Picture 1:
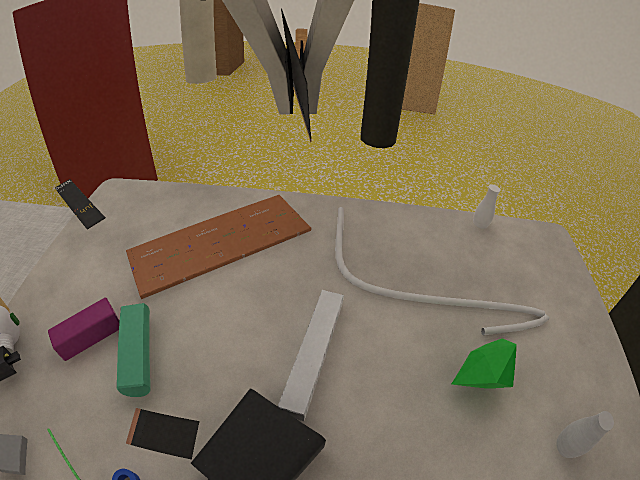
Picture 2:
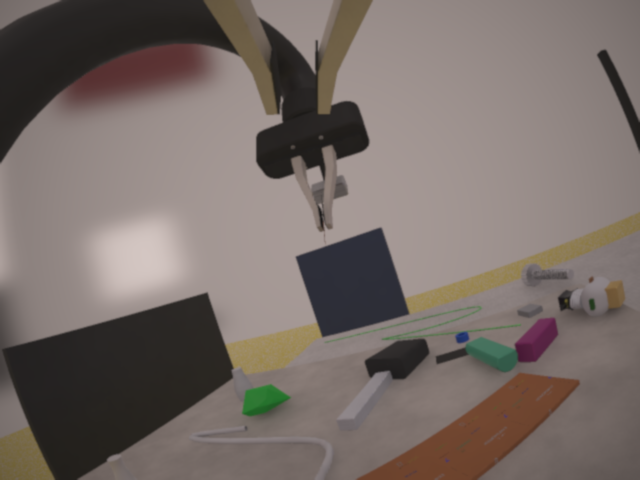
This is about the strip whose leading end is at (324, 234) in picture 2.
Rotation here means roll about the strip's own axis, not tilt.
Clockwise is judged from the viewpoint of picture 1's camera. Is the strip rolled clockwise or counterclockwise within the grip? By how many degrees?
counterclockwise, 16°
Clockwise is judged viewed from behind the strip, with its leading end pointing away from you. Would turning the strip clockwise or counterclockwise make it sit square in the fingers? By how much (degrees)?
clockwise, 16°
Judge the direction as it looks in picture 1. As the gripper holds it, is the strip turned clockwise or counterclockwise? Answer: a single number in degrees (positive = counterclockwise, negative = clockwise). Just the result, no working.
16
